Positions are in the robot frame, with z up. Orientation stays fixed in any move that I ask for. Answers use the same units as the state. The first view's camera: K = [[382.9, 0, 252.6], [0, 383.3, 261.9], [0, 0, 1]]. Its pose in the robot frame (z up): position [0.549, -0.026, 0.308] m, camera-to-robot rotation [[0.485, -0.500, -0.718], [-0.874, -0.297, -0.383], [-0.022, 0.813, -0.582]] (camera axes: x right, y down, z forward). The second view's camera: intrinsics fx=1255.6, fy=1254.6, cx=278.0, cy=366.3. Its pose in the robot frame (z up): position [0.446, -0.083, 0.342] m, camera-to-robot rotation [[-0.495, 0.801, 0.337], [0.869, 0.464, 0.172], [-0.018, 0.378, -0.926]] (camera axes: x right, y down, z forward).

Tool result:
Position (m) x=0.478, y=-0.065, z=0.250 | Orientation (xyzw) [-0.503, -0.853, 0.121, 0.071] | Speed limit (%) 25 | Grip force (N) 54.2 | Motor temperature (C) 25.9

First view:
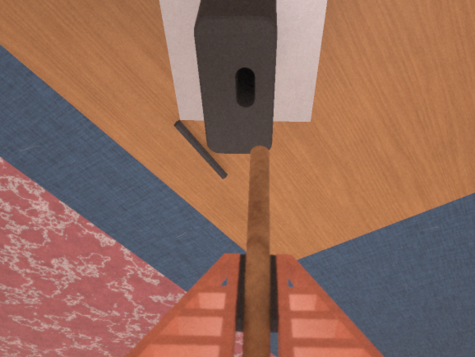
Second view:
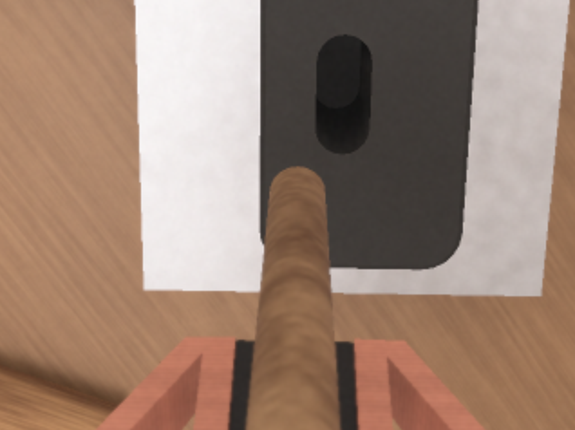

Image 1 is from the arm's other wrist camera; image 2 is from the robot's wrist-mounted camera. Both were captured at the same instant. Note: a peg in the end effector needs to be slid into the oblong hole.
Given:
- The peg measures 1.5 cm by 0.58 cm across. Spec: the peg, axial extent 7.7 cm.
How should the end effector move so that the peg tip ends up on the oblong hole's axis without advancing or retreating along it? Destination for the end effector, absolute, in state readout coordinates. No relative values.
x=0.470, y=-0.062, z=0.250
